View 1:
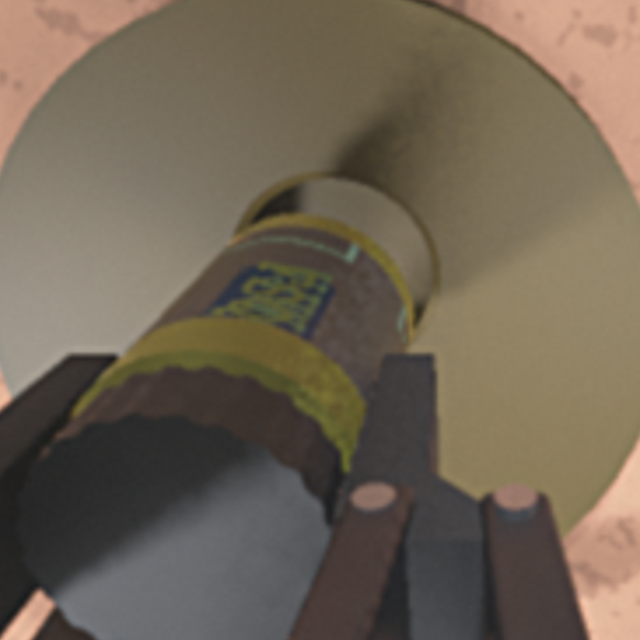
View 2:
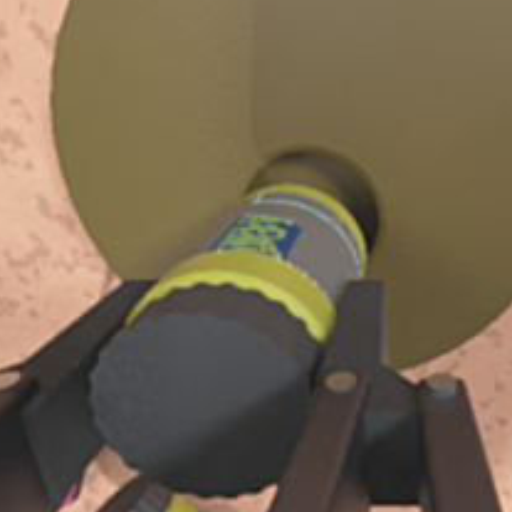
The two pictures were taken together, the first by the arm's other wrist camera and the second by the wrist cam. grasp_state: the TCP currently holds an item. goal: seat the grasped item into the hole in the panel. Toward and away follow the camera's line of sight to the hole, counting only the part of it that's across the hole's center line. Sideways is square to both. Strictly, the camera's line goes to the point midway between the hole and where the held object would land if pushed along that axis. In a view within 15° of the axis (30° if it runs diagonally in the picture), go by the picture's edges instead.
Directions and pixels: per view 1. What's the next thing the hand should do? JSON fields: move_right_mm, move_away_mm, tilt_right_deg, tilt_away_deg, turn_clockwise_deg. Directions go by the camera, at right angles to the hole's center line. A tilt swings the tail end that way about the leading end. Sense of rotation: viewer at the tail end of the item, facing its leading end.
{"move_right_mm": 0.7, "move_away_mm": 1.3, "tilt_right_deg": 0, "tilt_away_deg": -1, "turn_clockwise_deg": 0}
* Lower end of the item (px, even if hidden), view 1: (313, 309)
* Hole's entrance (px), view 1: (335, 276)
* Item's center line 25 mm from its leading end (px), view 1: (282, 365)
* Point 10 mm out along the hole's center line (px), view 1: (327, 291)
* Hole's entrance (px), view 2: (310, 219)
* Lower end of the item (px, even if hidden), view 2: (294, 252)
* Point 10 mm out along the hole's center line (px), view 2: (304, 230)
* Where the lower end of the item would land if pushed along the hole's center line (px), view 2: (310, 224)
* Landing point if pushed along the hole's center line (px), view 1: (335, 269)
